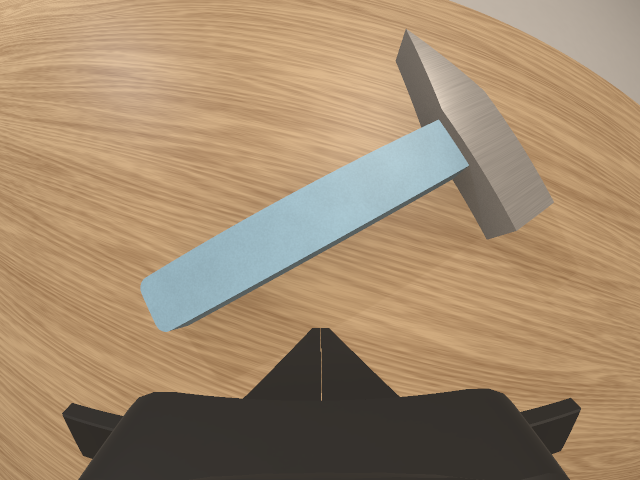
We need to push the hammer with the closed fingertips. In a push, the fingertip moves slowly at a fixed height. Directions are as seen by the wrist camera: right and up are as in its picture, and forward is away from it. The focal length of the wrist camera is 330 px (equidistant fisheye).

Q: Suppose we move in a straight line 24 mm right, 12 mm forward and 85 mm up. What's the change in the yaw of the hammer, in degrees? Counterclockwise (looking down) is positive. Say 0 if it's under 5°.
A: -36
